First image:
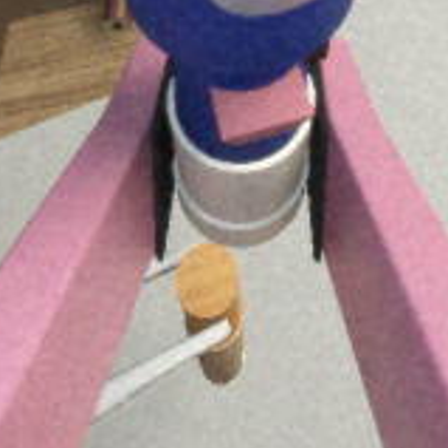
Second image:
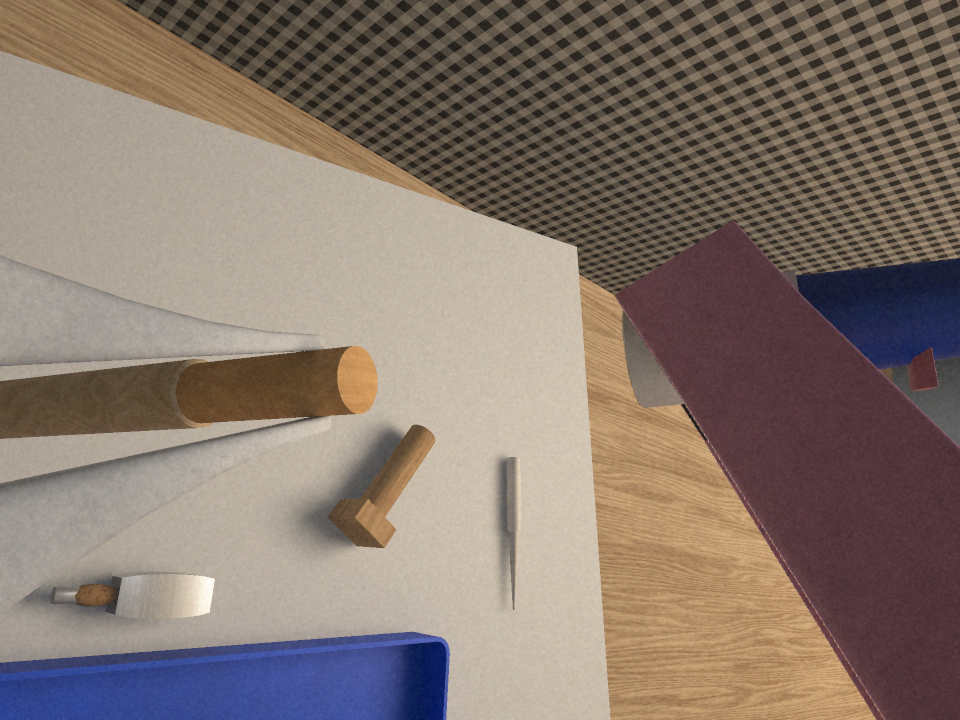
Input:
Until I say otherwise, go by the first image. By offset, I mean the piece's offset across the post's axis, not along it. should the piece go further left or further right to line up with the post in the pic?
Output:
further left

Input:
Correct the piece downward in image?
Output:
Yes

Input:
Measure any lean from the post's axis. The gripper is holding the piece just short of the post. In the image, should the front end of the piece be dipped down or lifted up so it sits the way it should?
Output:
up

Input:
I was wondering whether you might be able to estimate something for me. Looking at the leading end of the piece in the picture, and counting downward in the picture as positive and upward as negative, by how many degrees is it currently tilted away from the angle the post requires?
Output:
+3°
